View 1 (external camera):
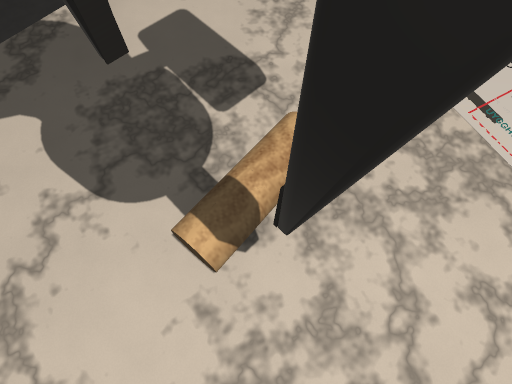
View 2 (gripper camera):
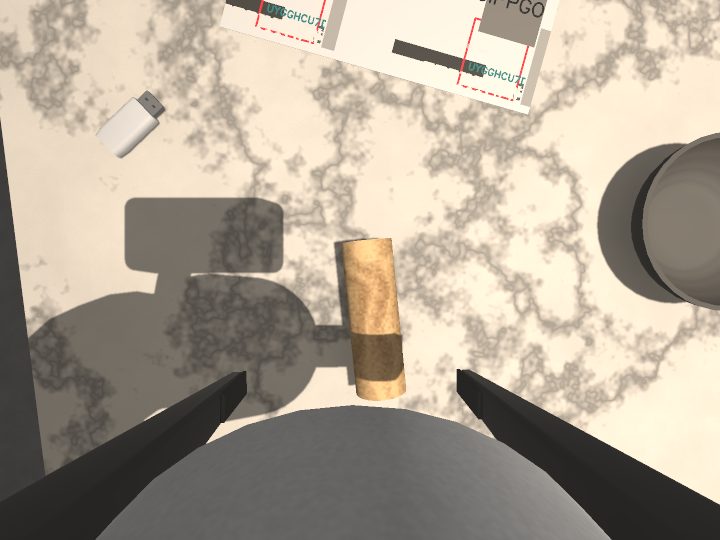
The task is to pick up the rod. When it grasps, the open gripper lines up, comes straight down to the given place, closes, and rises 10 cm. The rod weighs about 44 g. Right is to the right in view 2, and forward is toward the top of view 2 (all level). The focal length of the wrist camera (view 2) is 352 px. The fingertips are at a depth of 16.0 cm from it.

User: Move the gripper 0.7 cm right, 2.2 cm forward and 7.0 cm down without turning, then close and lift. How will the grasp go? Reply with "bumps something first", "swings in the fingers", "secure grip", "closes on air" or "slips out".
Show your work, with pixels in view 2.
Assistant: Open fingertips: (290, 311) and (436, 310)
Their height above the table: 0.6 cm
Way in: clear.
The fingers overlap it by 2.5 cm from their tips.
Width at the pads: 3.1 cm
Once gripped, the pads press on it head-on.
Weight: about 44 g
Center of mass: (373, 316), 0.2 cm horizontally from the middle of where it's gripped
The pads can hold that.
Answer: secure grip

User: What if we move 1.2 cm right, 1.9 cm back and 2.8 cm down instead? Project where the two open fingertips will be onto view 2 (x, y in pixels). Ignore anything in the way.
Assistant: (286, 398) and (463, 396)

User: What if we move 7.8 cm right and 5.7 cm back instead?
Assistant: (417, 502) and (620, 499)

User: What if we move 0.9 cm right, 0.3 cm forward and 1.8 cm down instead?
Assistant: (275, 363) and (462, 361)

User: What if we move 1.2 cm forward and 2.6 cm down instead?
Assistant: (261, 342) and (441, 341)
